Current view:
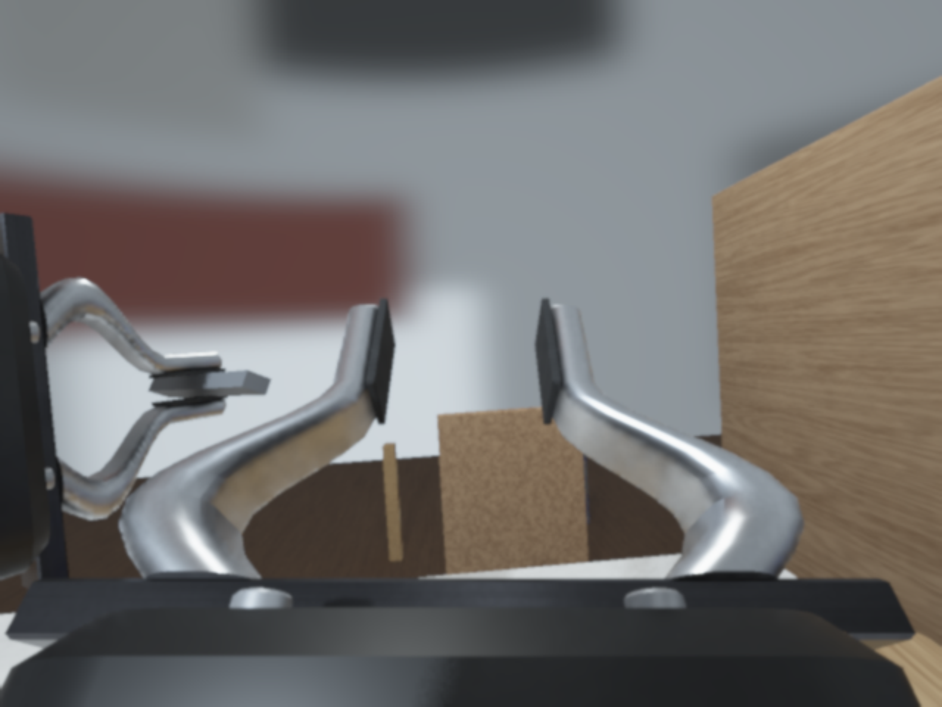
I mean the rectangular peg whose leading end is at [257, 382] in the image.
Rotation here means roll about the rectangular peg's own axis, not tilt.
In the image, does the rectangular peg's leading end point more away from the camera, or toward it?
Toward

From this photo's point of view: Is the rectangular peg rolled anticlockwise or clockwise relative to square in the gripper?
Clockwise
